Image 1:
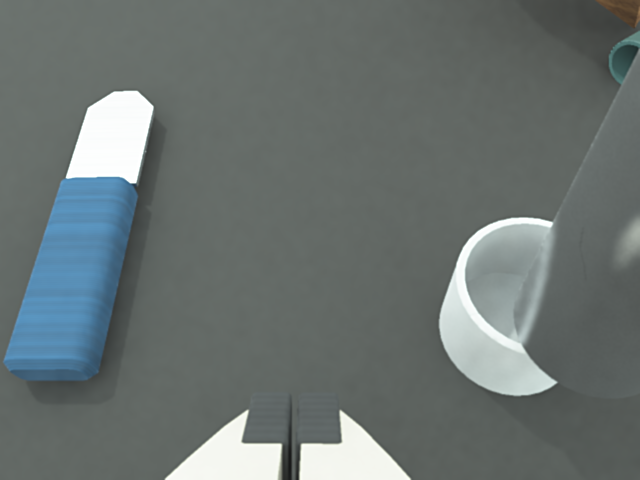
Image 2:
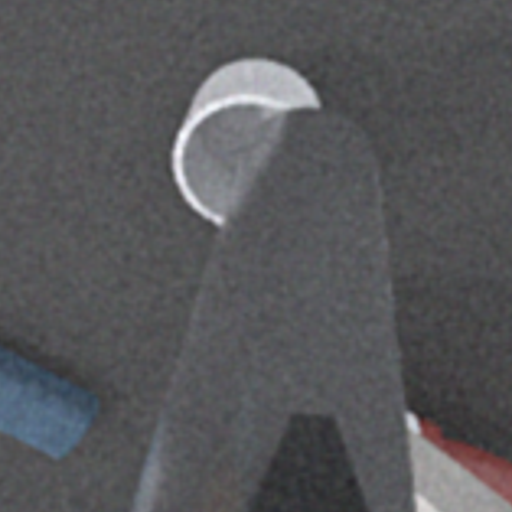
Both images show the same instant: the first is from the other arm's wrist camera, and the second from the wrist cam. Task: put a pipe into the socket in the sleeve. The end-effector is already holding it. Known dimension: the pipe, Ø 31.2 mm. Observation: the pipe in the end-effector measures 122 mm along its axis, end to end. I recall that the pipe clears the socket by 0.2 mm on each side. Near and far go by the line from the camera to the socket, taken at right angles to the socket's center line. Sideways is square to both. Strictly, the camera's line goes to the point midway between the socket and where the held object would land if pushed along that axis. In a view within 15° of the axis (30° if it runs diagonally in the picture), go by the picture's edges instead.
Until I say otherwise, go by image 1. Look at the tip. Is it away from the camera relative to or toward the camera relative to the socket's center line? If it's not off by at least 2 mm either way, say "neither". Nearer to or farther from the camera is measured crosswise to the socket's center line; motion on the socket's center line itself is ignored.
Toward

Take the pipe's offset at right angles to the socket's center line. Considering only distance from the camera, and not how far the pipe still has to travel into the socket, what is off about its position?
It is too close to the camera

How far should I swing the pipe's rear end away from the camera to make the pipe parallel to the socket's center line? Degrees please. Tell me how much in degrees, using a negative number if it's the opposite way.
-1

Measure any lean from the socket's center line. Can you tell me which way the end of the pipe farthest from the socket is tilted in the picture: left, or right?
Left

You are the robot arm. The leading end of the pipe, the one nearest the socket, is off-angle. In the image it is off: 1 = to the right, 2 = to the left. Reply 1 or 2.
1

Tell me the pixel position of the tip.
[590, 324]

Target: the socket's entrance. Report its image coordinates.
[536, 281]

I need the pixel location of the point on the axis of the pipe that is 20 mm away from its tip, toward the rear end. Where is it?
[630, 275]

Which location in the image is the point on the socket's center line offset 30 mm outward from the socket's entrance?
[586, 203]

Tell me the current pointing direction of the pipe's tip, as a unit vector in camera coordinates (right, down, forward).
[0.05, 0.56, 0.82]

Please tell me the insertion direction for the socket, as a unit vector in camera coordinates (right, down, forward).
[0.04, 0.53, 0.85]

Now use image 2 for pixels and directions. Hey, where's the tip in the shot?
[308, 169]

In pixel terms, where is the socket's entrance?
[249, 165]

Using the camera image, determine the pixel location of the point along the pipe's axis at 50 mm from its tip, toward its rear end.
[296, 299]

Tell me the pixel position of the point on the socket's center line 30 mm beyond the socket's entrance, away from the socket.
[237, 232]

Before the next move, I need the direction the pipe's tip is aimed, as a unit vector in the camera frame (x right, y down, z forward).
[0.03, -0.37, 0.93]

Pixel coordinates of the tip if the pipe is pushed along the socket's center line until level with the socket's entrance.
[308, 165]

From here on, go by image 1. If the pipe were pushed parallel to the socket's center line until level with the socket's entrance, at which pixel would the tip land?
[586, 329]

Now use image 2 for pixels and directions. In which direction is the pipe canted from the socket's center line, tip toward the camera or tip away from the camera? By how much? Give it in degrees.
Away, 1°

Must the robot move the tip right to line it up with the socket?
No
